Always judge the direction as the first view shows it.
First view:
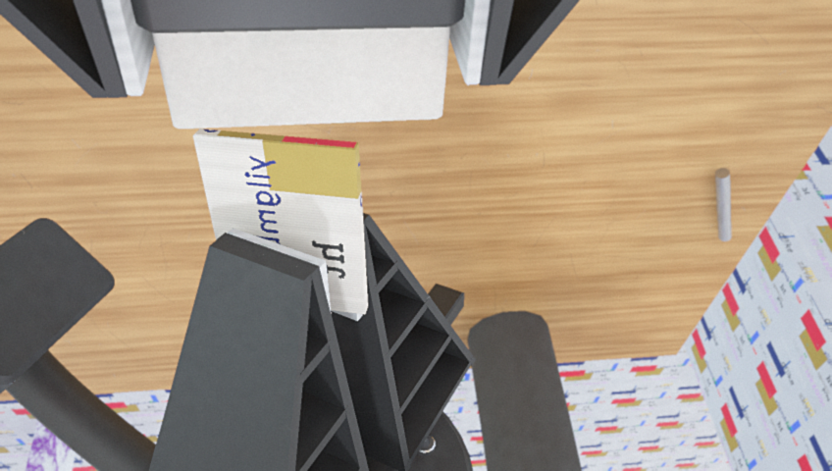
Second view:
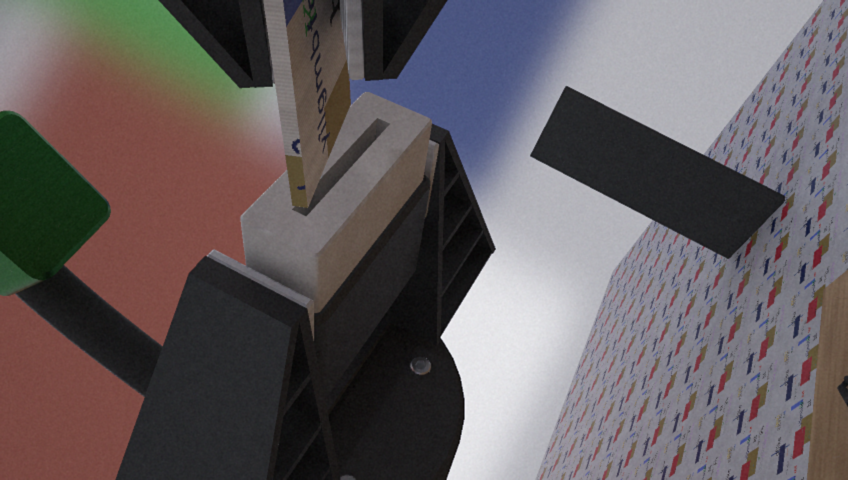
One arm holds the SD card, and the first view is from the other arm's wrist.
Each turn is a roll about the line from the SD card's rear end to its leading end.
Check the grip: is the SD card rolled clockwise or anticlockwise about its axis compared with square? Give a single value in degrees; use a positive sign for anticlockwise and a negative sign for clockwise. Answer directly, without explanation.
18
